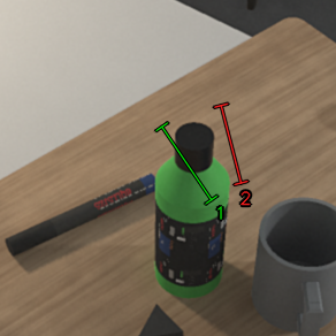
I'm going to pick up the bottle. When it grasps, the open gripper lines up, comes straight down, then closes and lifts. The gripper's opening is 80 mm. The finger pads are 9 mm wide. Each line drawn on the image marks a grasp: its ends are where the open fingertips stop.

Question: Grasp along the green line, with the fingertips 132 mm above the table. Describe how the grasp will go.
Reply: It's held firmly, and lifts cleanly.
